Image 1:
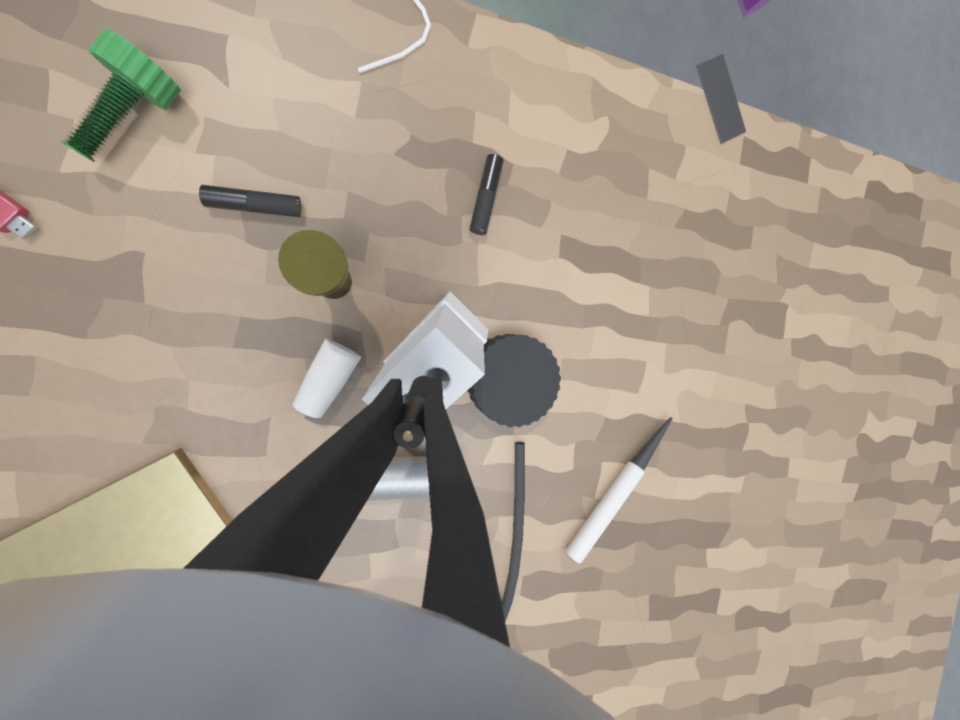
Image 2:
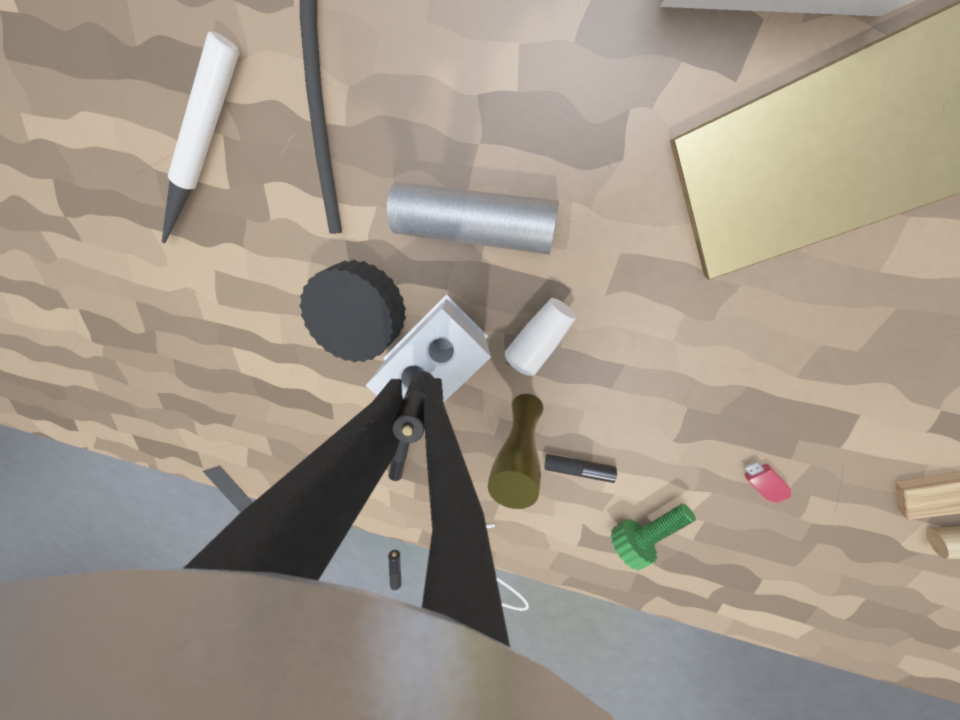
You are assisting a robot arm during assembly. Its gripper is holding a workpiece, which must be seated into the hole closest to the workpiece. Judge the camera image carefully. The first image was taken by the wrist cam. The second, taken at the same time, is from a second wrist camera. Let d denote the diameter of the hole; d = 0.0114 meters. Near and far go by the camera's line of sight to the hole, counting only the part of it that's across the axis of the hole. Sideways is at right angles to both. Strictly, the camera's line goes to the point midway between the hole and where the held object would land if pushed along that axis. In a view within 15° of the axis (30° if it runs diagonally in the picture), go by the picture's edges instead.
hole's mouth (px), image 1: (437, 380)
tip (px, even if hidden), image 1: (423, 386)
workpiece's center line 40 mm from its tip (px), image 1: (410, 429)
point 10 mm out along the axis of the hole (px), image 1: (434, 389)
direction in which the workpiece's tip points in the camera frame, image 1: [-0.03, -0.29, 0.96]
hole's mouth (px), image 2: (413, 378)
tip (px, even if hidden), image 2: (423, 382)
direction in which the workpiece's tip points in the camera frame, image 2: [-0.03, -0.29, 0.96]
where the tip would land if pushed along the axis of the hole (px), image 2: (424, 377)
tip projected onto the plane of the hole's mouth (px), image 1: (425, 380)

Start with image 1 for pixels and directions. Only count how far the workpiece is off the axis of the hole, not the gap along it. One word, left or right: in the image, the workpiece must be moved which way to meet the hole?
right

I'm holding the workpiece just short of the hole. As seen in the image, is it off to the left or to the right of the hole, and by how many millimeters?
To the left, 5 mm

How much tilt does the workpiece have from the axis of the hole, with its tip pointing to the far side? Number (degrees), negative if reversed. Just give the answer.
3.0

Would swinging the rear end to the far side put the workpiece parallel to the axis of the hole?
yes

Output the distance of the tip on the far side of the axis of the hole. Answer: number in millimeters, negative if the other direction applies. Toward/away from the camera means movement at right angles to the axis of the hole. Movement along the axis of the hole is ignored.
2

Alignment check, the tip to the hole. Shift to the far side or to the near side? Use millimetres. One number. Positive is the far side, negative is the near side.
-2

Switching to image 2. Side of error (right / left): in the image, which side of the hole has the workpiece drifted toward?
Right

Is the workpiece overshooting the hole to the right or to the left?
right
